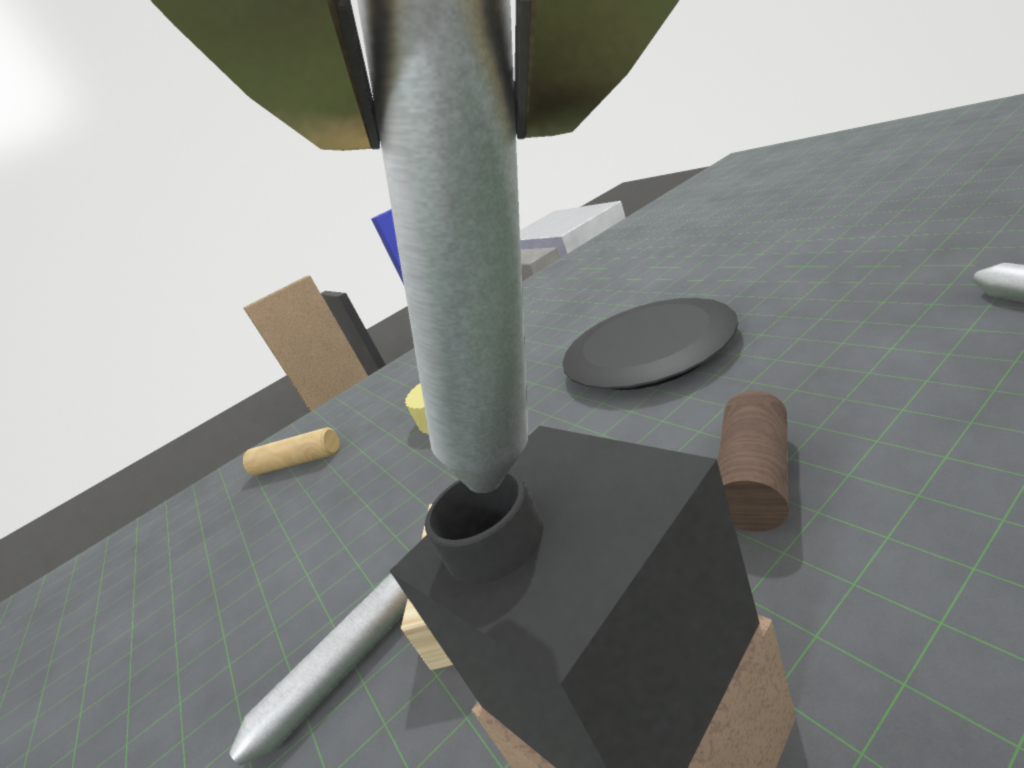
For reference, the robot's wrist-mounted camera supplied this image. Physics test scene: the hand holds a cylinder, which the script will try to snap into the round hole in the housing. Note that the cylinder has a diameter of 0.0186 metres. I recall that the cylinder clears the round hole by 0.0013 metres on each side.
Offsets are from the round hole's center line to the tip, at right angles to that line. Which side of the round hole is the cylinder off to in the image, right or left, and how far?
Right, 4 mm

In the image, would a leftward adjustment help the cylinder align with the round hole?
Yes

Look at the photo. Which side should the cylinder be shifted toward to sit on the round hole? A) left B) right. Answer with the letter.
A

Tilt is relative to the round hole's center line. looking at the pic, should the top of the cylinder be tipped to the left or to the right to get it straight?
left

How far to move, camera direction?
8 mm away from the camera.

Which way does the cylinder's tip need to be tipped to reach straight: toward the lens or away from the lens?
Toward the lens, by 12°.
